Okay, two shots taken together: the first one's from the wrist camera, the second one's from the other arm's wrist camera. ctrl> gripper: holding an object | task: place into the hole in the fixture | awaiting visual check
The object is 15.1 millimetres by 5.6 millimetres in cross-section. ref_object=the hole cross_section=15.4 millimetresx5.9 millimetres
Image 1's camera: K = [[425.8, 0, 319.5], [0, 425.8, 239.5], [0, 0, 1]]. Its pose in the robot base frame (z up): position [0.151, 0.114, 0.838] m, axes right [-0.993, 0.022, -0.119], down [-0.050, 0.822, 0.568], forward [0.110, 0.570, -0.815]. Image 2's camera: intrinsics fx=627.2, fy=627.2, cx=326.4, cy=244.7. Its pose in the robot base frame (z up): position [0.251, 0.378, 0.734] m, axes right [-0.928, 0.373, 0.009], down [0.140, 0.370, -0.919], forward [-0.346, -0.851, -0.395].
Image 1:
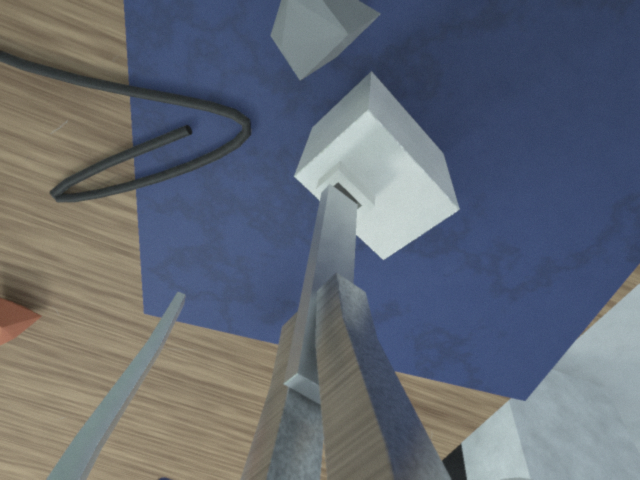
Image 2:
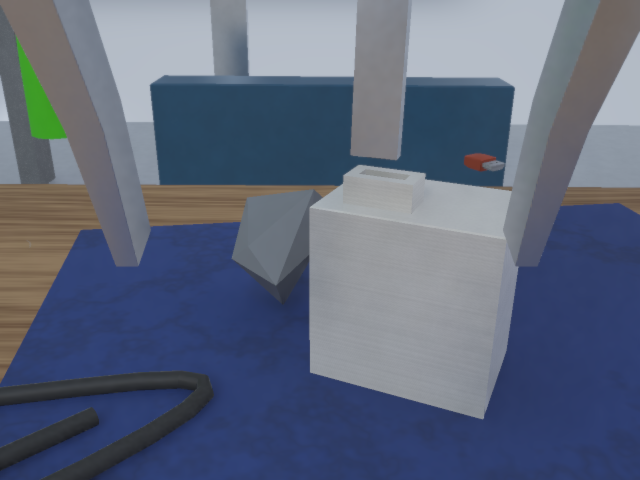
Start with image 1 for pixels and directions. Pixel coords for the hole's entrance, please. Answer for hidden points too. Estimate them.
[345, 197]

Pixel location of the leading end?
[339, 198]

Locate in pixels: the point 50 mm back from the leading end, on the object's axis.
[330, 273]

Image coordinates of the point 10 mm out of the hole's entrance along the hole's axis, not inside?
[343, 209]

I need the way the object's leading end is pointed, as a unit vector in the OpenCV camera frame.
[0.10, -0.57, 0.82]

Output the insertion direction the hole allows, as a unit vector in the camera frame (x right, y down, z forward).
[0.12, -0.57, 0.81]

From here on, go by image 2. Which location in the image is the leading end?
[375, 156]

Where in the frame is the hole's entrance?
[384, 174]

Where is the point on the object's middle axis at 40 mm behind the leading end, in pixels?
[383, 23]

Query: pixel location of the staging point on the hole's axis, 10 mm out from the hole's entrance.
[386, 143]

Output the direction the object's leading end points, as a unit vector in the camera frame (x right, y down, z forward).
[-0.03, 0.92, 0.39]

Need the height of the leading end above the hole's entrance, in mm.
6 mm

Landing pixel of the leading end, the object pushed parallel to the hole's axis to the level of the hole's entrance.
[374, 172]

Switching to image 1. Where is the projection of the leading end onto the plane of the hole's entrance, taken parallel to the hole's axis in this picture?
[340, 192]

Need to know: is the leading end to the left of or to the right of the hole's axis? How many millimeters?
Left, 3 mm

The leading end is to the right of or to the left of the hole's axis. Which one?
Left

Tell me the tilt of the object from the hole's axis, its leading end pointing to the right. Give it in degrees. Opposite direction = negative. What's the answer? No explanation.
-1

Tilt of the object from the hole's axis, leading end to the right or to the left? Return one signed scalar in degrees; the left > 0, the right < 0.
1

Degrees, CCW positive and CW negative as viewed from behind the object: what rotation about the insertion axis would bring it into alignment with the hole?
-7°

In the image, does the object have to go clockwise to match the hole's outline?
Yes.

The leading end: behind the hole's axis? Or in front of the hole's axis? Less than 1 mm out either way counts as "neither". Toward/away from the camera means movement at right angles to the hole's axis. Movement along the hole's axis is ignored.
In front
